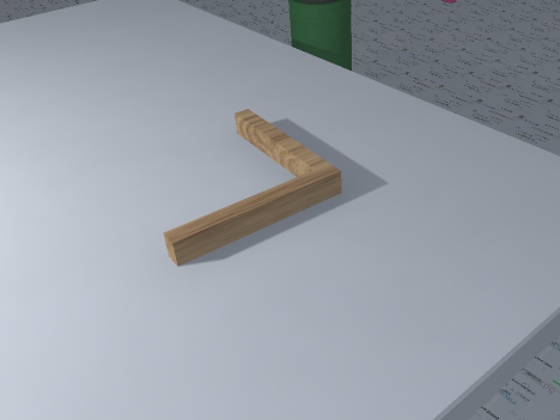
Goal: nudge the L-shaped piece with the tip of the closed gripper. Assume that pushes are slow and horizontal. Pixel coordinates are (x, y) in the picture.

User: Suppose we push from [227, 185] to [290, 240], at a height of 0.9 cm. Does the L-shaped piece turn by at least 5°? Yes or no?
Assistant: Yes
